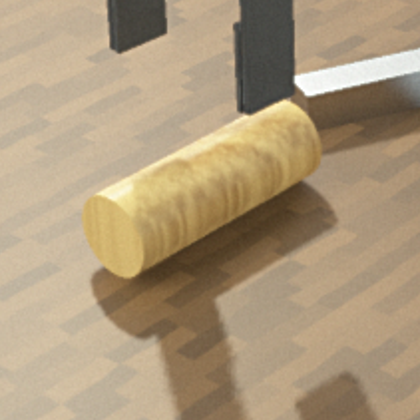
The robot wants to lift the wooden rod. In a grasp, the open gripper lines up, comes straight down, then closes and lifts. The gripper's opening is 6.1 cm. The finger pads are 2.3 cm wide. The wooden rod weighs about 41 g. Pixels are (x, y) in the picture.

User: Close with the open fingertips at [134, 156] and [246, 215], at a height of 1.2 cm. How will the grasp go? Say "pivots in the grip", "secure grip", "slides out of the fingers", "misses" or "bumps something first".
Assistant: secure grip
